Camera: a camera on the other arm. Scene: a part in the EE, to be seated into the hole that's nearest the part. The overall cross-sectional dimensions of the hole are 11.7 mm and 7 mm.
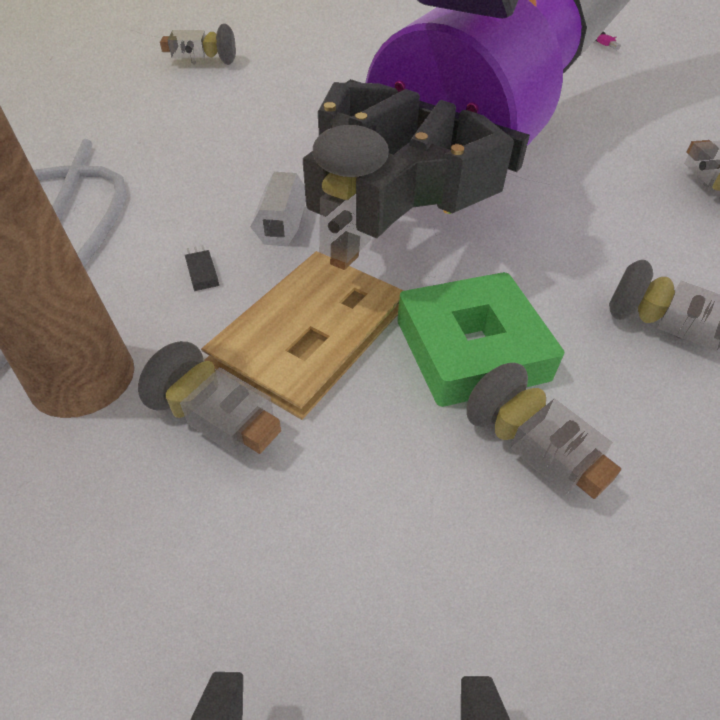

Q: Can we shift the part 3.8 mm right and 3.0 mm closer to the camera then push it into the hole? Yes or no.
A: No. Tilt the part's tail end 3° left and 5° closer to the camera, pivoting on its tip. Roll it 4° clockwise, as seen from its tail end. Then make that move, and slide it straight in.
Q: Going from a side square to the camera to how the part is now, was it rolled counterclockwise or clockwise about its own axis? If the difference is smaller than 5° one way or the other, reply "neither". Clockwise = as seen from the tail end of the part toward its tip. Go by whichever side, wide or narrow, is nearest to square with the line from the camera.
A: Clockwise
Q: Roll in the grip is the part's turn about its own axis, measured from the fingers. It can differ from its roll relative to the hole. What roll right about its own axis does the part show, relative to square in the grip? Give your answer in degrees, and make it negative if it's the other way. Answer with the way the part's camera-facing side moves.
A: 4
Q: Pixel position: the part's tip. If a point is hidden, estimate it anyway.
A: (344, 261)
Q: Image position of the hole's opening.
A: (353, 297)
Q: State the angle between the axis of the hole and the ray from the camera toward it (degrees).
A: 47
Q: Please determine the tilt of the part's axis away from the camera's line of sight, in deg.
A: 56
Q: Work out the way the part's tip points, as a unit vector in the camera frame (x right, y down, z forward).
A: [-0.06, 0.72, 0.70]
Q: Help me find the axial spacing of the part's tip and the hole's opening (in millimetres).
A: 17.2
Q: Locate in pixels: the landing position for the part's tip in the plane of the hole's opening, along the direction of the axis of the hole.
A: (344, 293)
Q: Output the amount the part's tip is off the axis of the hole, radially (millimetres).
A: 4.8
